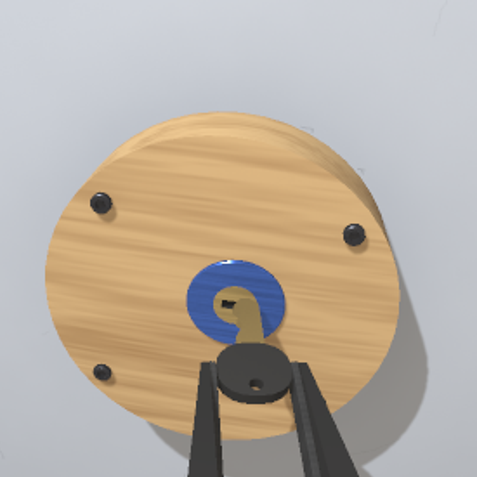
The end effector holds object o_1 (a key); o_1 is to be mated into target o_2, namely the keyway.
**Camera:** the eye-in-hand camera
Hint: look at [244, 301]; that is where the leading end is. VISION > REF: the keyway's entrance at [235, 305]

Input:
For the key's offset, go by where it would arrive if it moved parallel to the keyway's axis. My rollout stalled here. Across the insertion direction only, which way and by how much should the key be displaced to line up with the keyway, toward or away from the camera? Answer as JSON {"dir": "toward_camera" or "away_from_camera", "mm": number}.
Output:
{"dir": "away_from_camera", "mm": 3}

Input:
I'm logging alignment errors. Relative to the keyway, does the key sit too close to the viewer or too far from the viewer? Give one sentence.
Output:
It sits too close to the viewer.

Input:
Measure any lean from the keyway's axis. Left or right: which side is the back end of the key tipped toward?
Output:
Right

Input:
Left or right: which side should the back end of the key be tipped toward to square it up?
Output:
Left

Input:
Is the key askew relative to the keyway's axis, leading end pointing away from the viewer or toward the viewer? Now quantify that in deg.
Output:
5° toward

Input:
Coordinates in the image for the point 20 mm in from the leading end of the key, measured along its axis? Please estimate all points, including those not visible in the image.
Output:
[249, 343]

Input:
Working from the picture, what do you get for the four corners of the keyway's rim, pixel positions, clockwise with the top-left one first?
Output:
[222, 299], [249, 303], [248, 311], [221, 307]

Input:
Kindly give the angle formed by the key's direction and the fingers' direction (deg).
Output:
0

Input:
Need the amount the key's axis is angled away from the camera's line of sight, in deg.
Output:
39

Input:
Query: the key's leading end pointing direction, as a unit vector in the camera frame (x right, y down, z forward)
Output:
[0.01, -0.50, 0.87]

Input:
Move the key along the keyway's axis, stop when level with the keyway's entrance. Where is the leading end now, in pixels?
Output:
[244, 300]
